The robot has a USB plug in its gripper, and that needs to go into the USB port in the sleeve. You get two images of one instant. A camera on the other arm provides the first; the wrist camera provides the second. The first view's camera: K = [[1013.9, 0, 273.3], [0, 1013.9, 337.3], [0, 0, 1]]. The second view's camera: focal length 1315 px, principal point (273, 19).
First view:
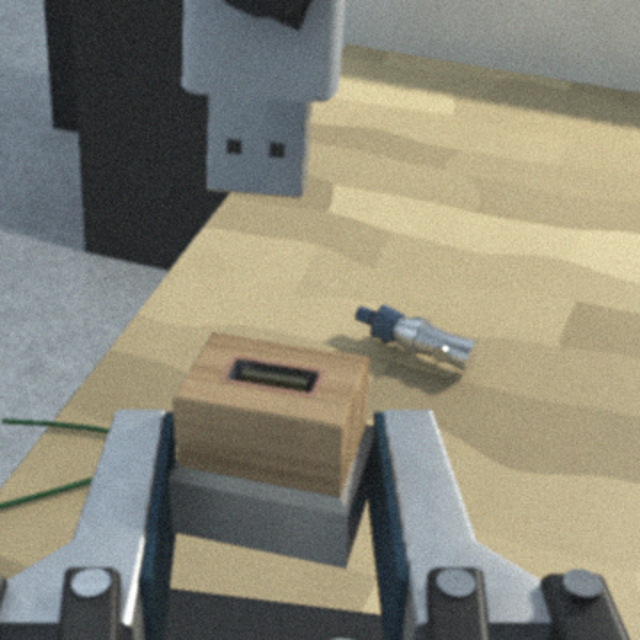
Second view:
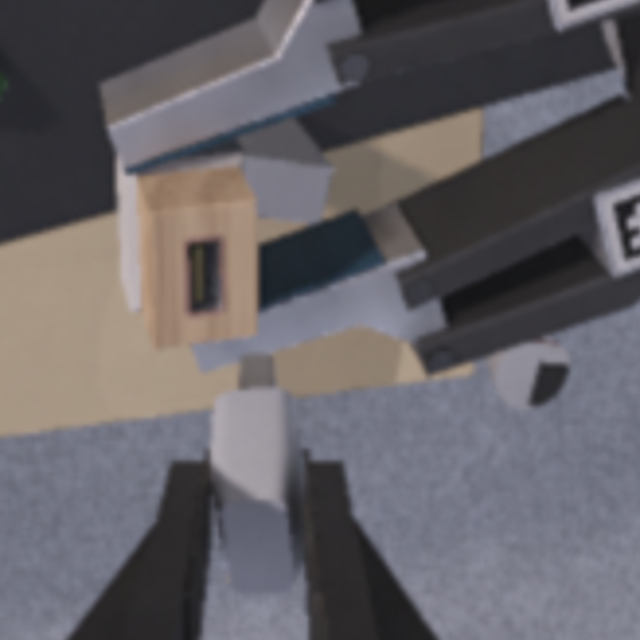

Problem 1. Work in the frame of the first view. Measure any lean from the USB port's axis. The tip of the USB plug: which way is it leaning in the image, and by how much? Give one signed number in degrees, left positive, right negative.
4°

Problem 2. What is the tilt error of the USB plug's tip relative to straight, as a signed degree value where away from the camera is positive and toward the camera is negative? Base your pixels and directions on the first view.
-14°

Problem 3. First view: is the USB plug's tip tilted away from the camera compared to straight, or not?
no

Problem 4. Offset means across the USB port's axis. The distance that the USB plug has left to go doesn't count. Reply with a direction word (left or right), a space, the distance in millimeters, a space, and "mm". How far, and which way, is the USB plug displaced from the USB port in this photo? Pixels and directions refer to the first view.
left 1 mm

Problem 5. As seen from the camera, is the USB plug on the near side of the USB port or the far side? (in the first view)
near

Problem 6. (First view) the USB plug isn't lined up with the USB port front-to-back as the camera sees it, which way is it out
forward, toward the camera

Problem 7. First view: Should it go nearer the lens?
No
